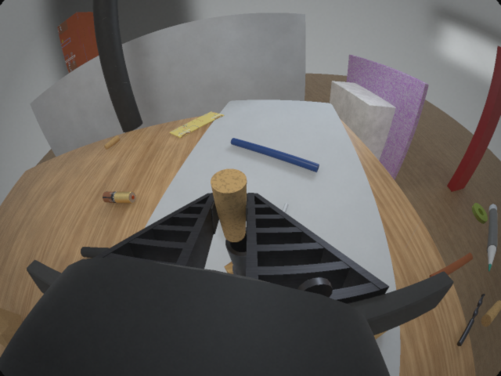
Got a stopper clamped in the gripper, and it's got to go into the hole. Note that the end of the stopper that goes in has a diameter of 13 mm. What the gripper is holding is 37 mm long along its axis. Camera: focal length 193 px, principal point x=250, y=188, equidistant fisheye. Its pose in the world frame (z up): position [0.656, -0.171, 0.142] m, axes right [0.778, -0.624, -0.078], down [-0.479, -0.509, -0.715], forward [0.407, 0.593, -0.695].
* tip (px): x=234, y=232
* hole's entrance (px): x=242, y=241
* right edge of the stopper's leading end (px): x=244, y=230
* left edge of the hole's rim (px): x=230, y=243
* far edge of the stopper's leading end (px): x=232, y=224
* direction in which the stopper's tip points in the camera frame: [0.00, 0.72, 0.70]
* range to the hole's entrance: 10.3 cm
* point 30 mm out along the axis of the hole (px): x=234, y=204
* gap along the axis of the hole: 4.8 mm
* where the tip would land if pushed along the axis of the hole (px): x=235, y=237
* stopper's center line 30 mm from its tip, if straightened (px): x=224, y=192
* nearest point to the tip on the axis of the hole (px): x=241, y=236

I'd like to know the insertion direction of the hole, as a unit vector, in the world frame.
[0.00, 0.00, -1.00]

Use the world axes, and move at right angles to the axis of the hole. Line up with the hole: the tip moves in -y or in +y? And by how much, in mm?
-y, 4.1 mm

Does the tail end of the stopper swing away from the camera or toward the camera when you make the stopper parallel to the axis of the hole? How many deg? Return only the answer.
away, 1°

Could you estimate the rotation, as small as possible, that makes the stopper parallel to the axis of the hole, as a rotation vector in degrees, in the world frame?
[-3, -3, 0]

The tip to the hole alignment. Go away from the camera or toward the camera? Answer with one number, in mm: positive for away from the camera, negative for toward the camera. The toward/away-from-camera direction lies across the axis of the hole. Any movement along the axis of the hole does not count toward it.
-3.1

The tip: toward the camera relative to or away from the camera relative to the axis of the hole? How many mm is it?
away, 3.1 mm

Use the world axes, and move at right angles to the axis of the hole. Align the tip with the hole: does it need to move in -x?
no

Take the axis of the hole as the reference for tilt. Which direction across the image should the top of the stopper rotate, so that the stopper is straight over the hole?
Left

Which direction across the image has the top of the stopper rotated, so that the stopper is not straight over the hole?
Right
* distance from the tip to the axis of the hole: 4.3 mm
